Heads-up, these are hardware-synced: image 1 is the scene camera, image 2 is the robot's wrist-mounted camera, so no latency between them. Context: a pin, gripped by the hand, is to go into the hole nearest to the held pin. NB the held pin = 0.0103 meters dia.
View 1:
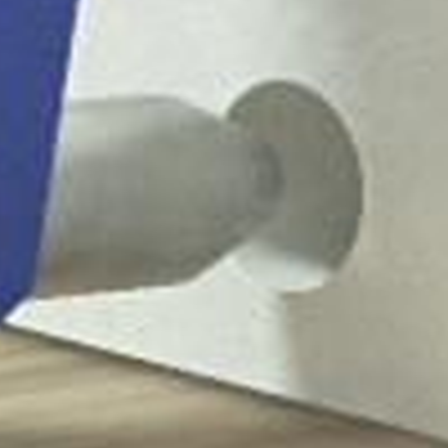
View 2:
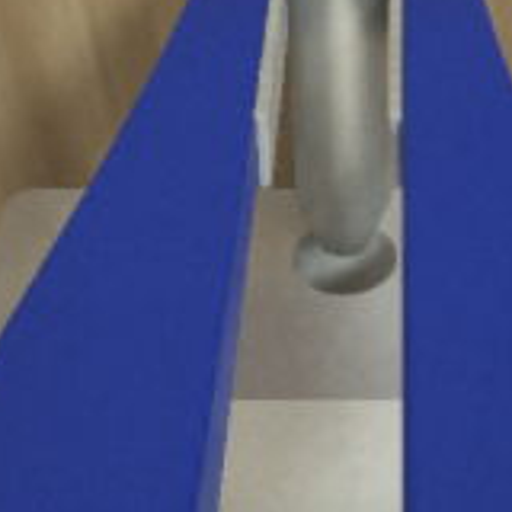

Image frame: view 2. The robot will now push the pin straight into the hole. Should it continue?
Yes. It's lined up and straight, so slide it straight in.
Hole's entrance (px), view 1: (284, 185)
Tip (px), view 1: (244, 181)
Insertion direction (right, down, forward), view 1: [0.80, -0.01, 0.60]
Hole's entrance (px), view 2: (344, 257)
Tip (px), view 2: (344, 238)
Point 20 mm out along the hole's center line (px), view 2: (341, 111)
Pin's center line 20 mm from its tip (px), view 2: (340, 88)
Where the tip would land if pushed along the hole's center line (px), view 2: (344, 260)
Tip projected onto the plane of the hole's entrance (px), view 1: (285, 178)
